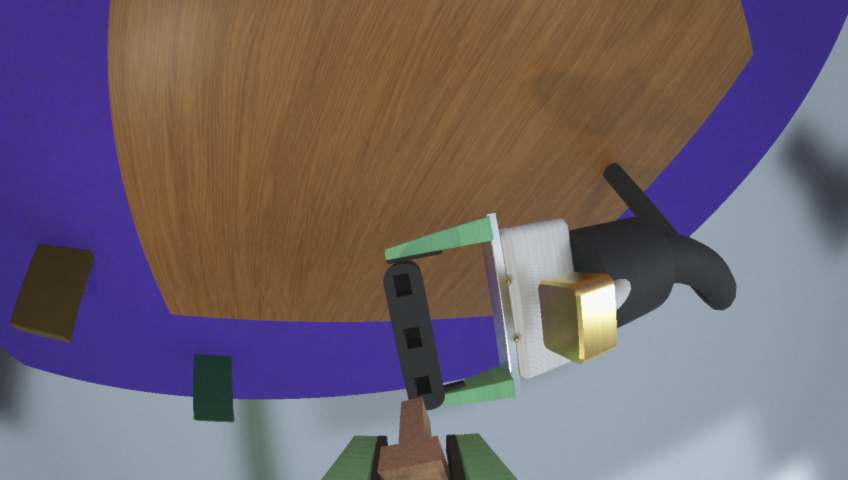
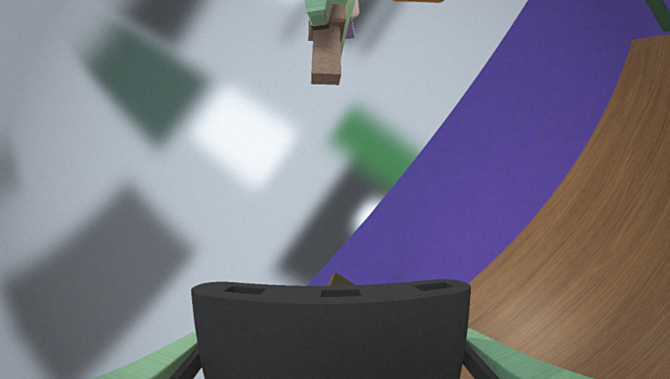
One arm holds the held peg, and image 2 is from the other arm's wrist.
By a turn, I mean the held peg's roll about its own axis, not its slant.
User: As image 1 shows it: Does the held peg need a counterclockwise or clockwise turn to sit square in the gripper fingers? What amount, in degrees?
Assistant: Clockwise, 15 deg

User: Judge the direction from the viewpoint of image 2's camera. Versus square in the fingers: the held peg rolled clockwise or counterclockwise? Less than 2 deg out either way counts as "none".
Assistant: Clockwise

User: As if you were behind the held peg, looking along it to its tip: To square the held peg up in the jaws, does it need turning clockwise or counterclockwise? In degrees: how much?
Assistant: Clockwise, 15 deg
